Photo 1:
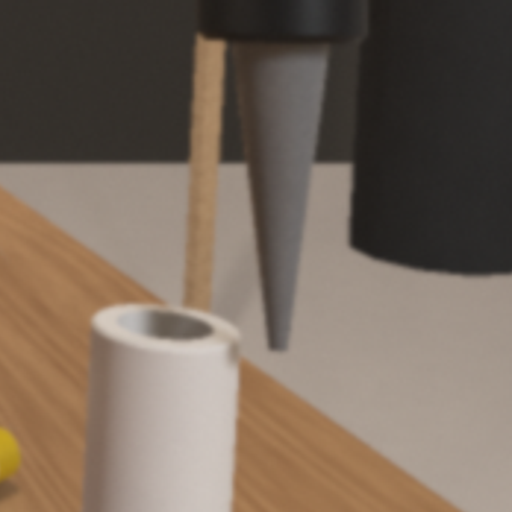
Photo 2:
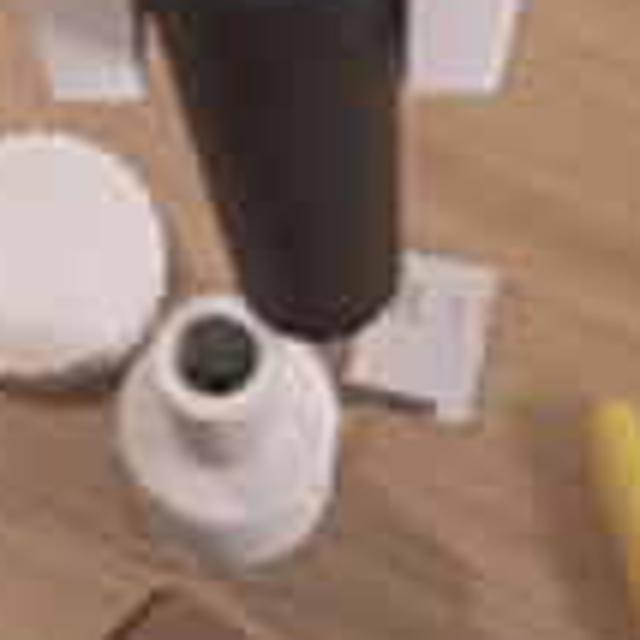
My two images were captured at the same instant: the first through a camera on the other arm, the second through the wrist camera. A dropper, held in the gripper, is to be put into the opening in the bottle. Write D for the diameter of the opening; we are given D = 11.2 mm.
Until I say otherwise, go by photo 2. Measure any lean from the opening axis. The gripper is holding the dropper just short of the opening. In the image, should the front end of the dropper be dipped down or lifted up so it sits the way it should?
up
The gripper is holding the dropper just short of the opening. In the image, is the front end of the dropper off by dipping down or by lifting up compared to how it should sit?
down
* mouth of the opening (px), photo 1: [165, 325]
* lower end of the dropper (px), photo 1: [277, 349]
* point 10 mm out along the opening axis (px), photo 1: [169, 239]
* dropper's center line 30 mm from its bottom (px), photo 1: [279, 71]
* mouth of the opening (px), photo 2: [216, 355]
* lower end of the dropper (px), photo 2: [332, 353]
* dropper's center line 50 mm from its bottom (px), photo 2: [309, 209]
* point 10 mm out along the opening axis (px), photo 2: [212, 335]
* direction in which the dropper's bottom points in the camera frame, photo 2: [0.10, 0.51, 0.85]
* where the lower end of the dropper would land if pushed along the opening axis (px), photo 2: [331, 355]
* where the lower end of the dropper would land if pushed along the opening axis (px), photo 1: [277, 360]
